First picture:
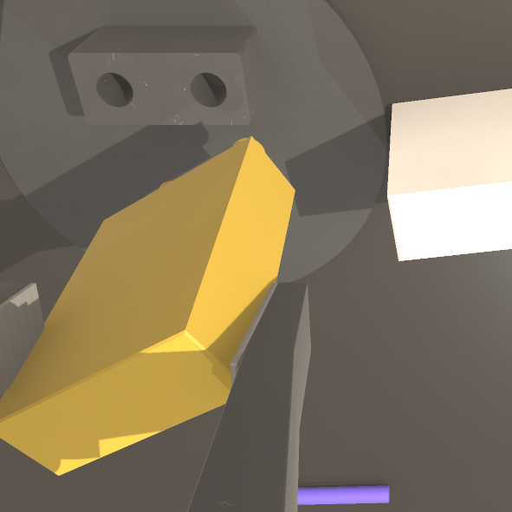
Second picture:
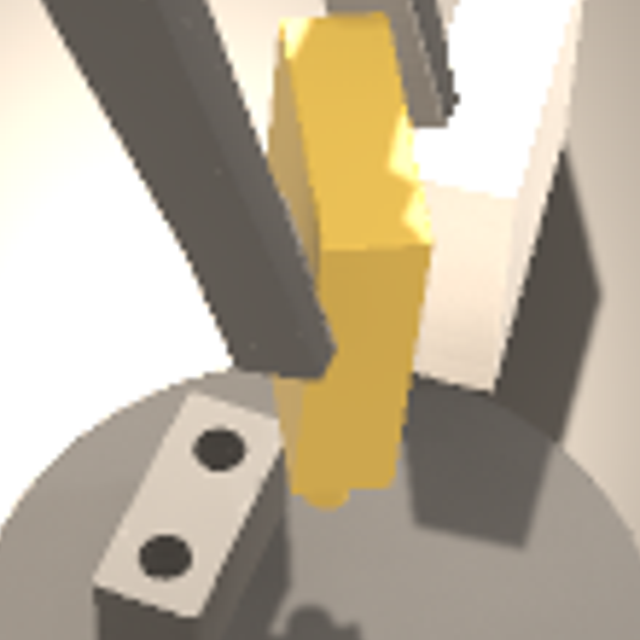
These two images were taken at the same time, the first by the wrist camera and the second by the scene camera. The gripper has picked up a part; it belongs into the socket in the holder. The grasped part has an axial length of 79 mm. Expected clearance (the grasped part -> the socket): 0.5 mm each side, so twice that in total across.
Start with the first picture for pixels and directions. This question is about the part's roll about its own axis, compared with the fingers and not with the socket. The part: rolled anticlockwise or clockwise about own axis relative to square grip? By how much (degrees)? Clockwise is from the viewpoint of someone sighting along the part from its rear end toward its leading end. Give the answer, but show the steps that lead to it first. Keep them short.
Across its leading end, its midline runs from (201, 161) to (221, 184)
Square in the fingers, that would run from (208, 159) to (214, 186)
So it's rolled about 30° anticlockwise
So: anticlockwise, 30°
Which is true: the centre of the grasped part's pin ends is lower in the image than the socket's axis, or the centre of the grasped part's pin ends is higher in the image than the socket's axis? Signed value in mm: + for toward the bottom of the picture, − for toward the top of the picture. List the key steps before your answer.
Leading end at (211, 172), socket at (161, 90)
Gap along the axis ≈ 13.1 mm
Pushed straight in, it lands at (222, 150)
Its miss has a component of 61.0 px toward the bottom of the picture
Scale that way ≈ 3.54 px/mm
Offset = 61.0 / 3.54 = 17.2 mm
So: 17.2
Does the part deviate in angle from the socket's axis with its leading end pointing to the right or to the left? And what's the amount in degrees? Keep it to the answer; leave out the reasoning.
left, 1°
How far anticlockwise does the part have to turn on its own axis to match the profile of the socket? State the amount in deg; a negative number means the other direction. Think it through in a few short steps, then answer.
Across its leading end, its midline runs from (201, 161) to (221, 184)
Matched to the socket, that would run from (208, 159) to (214, 186)
So it's rolled about 30° anticlockwise
So: -30
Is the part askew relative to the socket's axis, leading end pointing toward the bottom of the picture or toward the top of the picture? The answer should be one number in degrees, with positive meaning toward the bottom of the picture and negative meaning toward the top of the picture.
-3
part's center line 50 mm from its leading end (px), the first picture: (160, 299)
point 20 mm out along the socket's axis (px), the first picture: (136, 122)
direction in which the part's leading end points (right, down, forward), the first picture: [-0.02, -0.62, 0.78]
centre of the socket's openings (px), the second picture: (192, 503)
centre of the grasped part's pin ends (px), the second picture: (314, 432)
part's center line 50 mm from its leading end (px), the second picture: (339, 247)
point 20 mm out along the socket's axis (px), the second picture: (192, 435)
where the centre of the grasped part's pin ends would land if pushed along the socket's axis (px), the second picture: (312, 476)
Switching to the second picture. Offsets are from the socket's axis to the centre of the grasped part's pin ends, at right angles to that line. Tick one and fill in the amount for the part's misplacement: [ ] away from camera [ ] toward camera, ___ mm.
Away from camera, 6.1 mm
